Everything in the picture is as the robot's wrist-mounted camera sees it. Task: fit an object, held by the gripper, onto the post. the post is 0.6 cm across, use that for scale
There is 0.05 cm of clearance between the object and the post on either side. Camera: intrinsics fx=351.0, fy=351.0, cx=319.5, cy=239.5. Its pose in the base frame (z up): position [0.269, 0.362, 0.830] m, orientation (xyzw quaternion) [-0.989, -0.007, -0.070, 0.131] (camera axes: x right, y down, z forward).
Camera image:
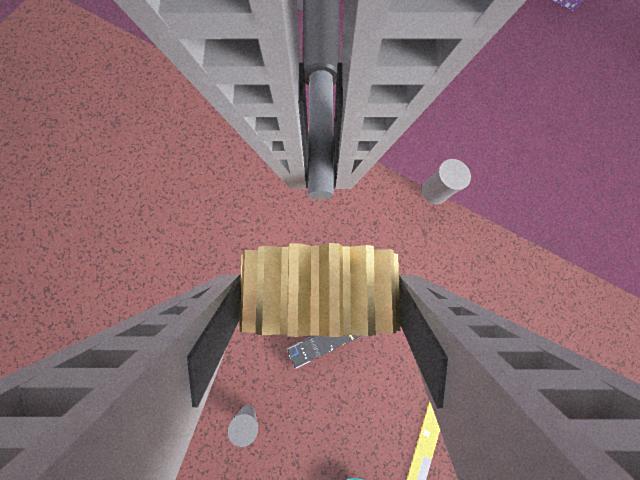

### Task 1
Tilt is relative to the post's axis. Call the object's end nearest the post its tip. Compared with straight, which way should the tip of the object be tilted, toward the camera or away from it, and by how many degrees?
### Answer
Away from the camera, 3°
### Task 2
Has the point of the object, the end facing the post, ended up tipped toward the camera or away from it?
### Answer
Toward the camera
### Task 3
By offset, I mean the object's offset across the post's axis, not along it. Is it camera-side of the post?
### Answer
No.
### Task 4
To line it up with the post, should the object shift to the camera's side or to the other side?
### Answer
the camera's side
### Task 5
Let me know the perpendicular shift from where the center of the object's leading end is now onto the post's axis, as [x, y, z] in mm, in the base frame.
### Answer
[-0.2, -0.1, 3.5]
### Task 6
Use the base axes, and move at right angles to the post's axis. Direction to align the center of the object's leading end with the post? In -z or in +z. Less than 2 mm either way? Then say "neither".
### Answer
+z
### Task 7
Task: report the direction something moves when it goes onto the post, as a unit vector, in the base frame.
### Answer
[0.00, 1.00, 0.04]
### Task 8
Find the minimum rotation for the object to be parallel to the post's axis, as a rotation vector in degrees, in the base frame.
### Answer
[-3, 0, 0]
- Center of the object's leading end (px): [319, 255]
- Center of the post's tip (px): [320, 195]
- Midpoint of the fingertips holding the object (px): [319, 291]
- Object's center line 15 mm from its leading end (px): [319, 320]
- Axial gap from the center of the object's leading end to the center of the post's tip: 14 mm
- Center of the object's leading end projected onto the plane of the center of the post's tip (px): [319, 200]
